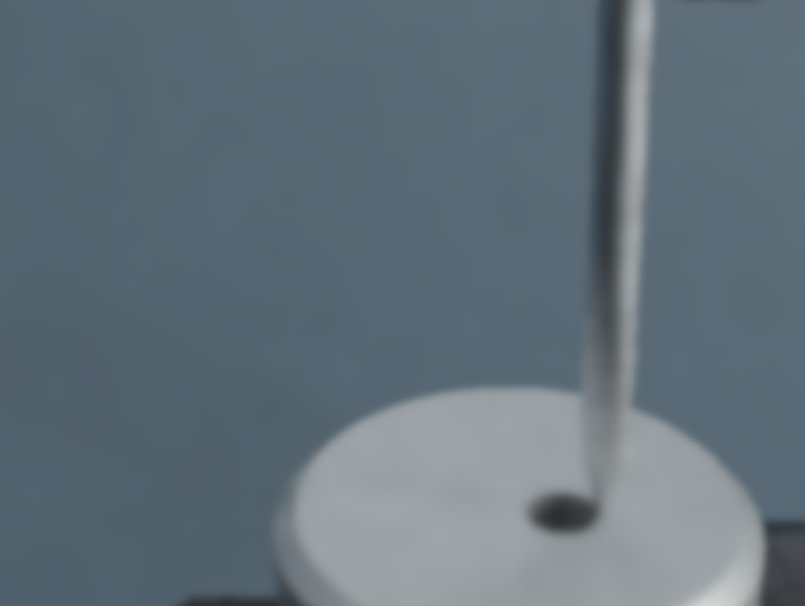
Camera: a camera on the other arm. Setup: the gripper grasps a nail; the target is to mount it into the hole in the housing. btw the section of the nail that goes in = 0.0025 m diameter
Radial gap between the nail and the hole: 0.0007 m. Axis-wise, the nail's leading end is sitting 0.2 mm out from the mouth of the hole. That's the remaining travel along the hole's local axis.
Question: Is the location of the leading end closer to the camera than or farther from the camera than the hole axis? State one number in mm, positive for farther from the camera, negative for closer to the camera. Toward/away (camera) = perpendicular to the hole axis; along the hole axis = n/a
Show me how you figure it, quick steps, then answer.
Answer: Leading end at (601, 515), hole at (562, 512)
Gap along the axis ≈ 0.2 mm
Pushed straight in, it lands at (601, 517)
Its miss has a component of 2.4 px closer to the camera
Scale that way ≈ 11.34 px/mm
Offset = 2.4 / 11.34 = 0.2 mm
Final answer: -0.2
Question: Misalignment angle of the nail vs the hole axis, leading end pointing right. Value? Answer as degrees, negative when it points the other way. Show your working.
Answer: Leading end at (601, 515)
20 mm back along its center line: (618, 143)
If it were straight, that would be at (625, 154)
The difference has a component of 6.9 px left
At about 21.93 px/mm, that's 6.9 / 21.93 = 0.3 mm
Its tail end leans asin(0.3 / 20) = 1° that way, so its leading end points right
Final answer: +1
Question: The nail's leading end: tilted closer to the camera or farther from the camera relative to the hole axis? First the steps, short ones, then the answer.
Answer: If it were straight, the nail would be seen about 55° from end-on
It's seen about 59° from end-on
Its tail end leans 59 - 55 = 4° farther from the camera, so its leading end points closer to the camera
Final answer: closer
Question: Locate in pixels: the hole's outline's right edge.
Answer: (599, 515)
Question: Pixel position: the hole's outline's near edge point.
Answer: (560, 534)
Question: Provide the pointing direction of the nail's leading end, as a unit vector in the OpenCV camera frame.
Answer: [0.00, 0.90, 0.43]
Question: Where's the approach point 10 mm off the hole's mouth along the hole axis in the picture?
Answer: (571, 343)
